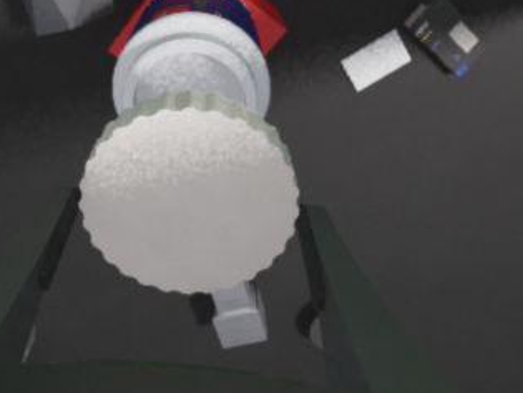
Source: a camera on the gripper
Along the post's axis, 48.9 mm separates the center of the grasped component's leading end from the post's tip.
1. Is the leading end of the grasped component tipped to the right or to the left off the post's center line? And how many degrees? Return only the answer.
0°
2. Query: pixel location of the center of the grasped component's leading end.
[190, 185]
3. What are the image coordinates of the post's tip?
[189, 106]
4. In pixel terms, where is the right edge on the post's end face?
[255, 112]
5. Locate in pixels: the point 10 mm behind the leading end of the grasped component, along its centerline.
[188, 206]
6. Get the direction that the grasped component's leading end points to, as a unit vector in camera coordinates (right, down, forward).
[0.07, -0.36, 0.93]
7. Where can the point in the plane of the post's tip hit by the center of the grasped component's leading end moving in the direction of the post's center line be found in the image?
[196, 110]
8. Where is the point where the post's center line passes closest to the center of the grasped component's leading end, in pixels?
[181, 180]
